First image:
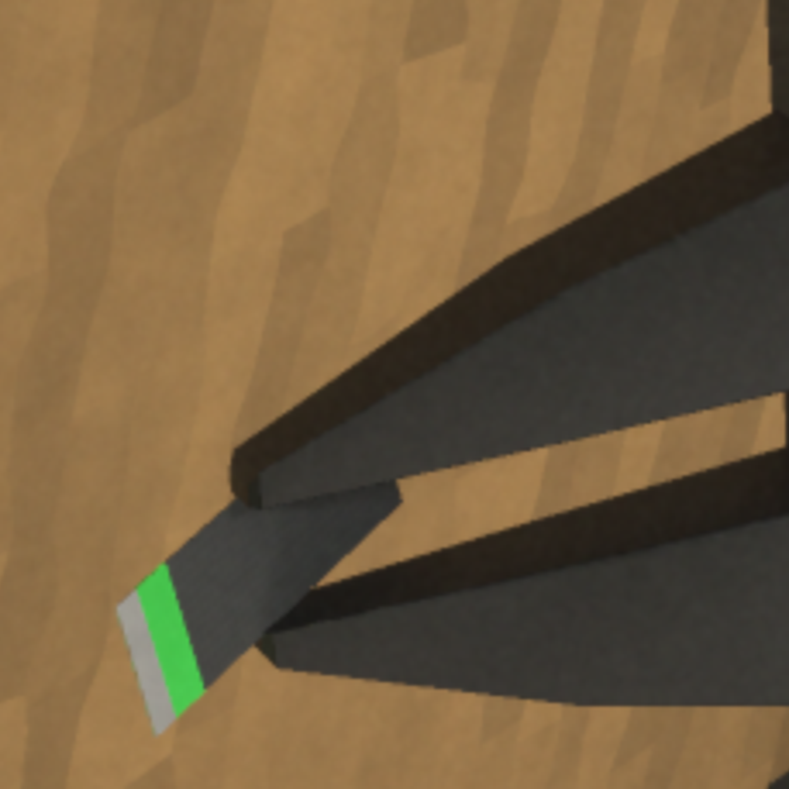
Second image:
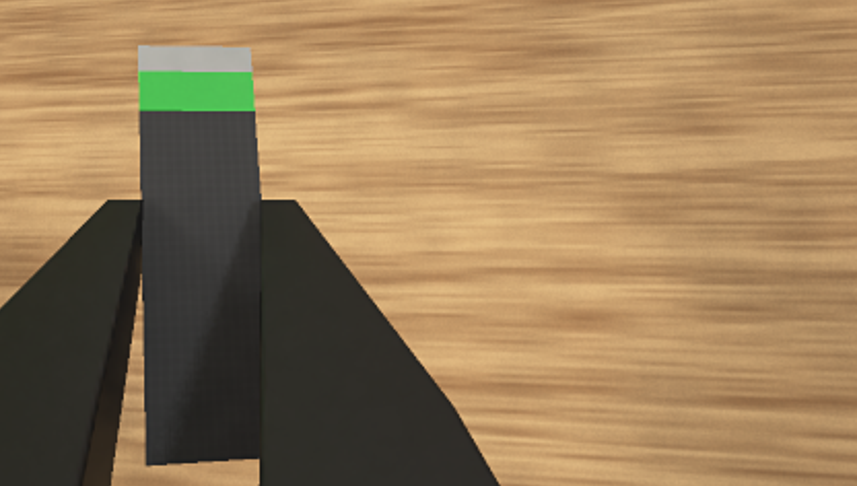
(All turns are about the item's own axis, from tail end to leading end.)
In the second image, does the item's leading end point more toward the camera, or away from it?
Away
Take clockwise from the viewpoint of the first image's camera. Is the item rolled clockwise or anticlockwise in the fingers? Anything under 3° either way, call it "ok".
Anticlockwise
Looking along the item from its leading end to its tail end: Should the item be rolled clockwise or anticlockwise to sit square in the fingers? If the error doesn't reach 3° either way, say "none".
Clockwise
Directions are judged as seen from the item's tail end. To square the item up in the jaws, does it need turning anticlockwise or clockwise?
Anticlockwise
